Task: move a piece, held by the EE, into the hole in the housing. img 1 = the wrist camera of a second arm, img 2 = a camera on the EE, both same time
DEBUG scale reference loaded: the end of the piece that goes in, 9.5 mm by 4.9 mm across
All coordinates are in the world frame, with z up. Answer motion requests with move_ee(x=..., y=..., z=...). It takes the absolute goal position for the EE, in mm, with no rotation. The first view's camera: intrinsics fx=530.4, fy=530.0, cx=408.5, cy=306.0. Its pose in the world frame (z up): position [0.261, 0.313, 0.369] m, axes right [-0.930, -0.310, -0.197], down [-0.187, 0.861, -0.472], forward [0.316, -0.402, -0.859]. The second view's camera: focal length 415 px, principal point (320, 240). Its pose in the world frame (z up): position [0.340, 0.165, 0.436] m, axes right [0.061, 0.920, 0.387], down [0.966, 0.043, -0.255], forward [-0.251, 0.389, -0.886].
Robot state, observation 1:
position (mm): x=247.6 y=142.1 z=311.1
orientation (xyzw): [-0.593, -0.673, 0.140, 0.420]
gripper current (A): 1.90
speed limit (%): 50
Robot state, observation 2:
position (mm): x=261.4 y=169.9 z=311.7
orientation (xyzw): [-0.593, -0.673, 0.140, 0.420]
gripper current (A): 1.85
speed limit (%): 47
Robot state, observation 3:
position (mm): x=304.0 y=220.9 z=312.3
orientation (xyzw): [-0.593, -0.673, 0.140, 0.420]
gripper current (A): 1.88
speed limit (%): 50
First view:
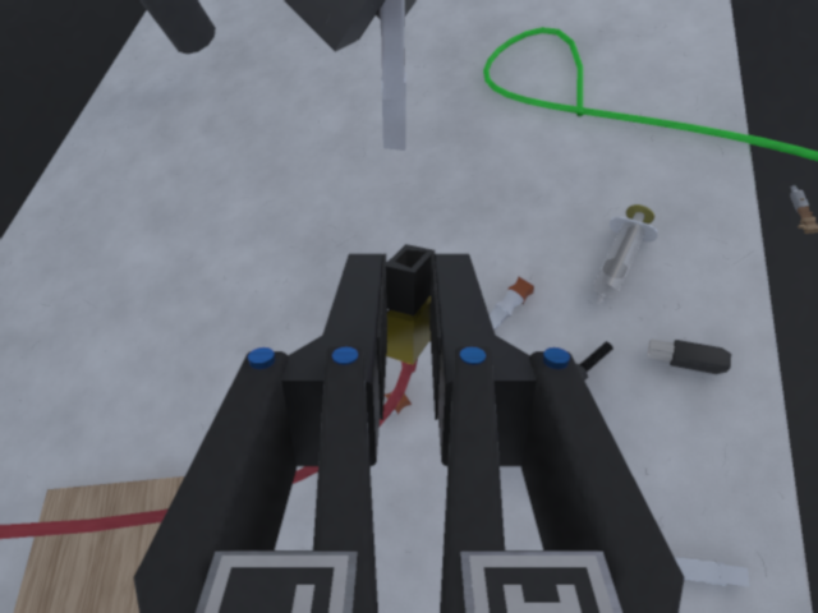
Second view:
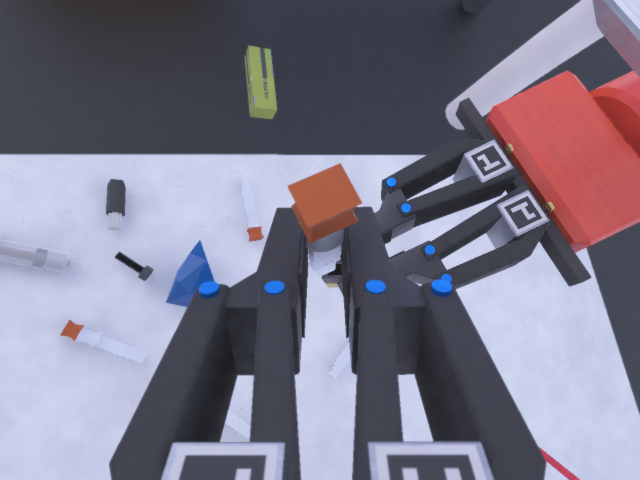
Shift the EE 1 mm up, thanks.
move_ee(x=304.0, y=220.9, z=313.3)
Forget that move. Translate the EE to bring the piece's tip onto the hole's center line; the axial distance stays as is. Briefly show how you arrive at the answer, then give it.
Now at x=304.0 y=220.9 z=312.3
Move by x=-4.6 y=1.6 z=0.8
x: 304.0 - 4.6 = 299.4
y: 220.9 + 1.6 = 222.5
z: 312.3 + 0.8 = 313.1
So: move_ee(x=299.4, y=222.5, z=313.1)
